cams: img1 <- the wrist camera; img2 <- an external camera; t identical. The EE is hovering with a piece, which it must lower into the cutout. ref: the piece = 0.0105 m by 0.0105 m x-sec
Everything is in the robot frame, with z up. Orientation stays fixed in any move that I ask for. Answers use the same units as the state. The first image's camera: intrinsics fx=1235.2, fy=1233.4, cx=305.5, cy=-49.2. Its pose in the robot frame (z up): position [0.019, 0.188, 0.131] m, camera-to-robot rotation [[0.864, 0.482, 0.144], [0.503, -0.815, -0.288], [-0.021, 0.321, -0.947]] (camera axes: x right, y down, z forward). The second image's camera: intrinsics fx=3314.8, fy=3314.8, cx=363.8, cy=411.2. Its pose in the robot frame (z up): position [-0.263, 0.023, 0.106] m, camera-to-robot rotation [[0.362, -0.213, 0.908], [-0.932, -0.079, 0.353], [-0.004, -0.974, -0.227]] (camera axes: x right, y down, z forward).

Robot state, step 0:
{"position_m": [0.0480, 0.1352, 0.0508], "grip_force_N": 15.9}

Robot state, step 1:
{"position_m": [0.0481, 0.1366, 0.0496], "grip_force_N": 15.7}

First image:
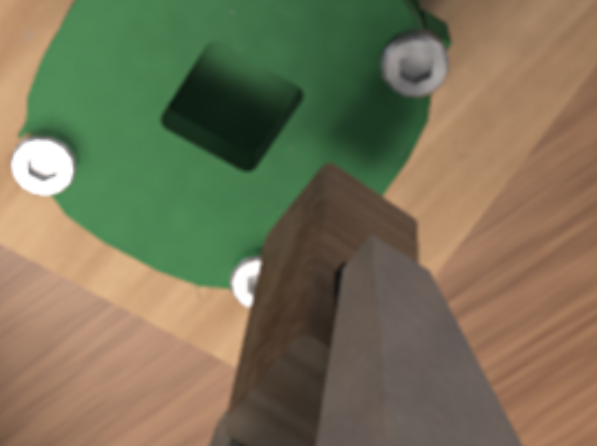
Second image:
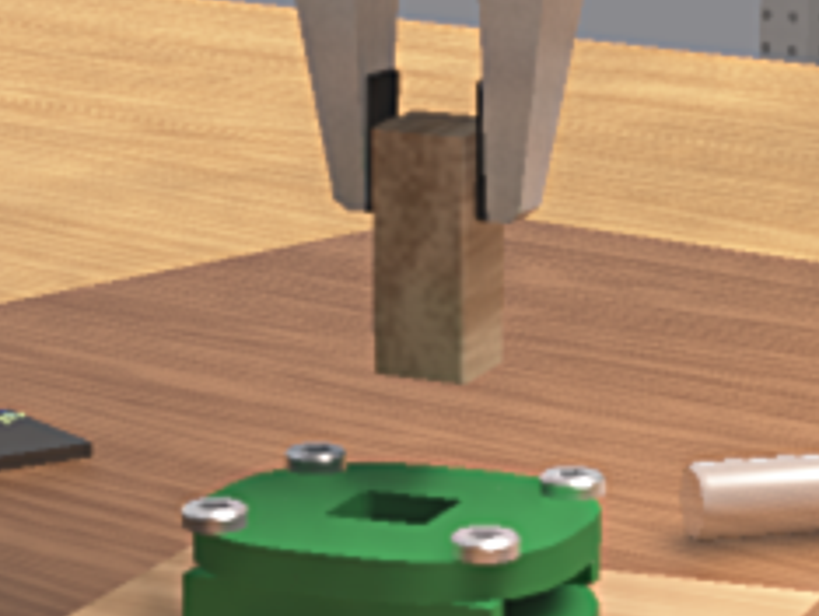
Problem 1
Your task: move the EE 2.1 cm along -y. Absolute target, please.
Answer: [0.0481, 0.1156, 0.0496]
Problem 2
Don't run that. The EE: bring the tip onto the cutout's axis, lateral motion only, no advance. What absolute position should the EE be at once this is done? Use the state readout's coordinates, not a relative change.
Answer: [0.0356, 0.1368, 0.0496]
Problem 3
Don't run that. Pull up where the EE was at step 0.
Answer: [0.0480, 0.1352, 0.0508]
